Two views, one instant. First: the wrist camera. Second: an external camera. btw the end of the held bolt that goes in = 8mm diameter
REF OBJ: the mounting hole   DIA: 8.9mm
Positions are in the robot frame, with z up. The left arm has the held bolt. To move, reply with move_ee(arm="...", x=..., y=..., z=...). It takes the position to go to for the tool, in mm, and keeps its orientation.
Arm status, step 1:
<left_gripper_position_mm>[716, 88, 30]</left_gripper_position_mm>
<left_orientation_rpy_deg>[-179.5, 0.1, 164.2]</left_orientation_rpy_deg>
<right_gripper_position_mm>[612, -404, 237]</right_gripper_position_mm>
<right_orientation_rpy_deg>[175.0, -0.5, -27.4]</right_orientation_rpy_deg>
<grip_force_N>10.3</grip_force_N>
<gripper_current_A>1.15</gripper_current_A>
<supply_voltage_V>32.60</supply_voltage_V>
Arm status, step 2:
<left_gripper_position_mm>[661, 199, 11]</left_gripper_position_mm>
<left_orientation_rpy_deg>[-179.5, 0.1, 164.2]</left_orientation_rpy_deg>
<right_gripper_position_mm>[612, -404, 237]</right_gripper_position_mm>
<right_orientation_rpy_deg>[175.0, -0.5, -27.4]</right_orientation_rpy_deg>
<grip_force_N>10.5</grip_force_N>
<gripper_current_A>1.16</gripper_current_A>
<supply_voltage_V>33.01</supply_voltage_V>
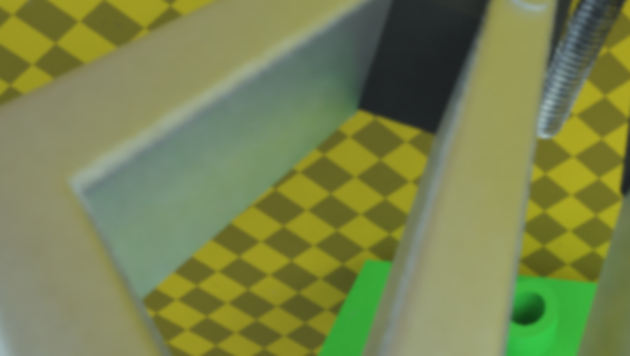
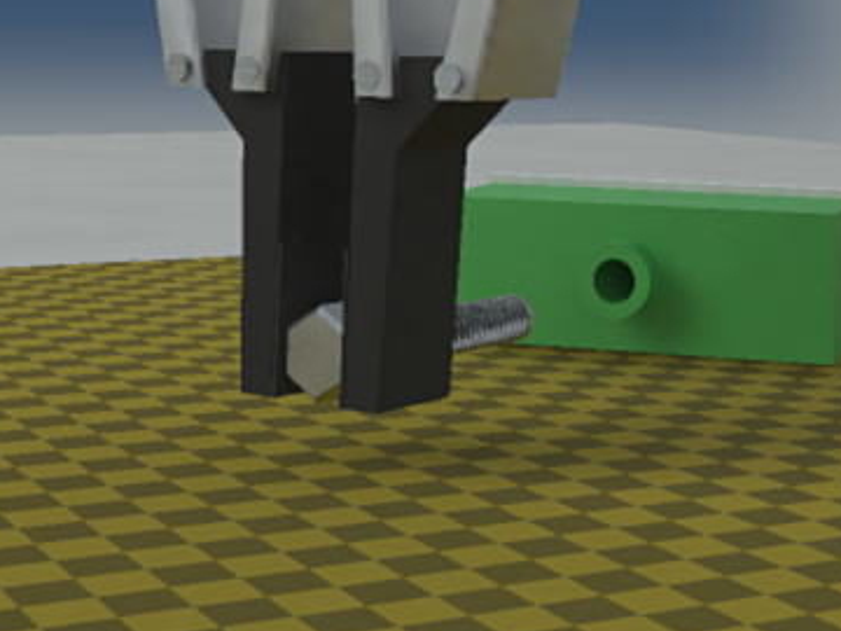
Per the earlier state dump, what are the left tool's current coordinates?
[661, 199, 11]
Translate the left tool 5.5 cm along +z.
move_ee(arm="left", x=661, y=199, z=66)
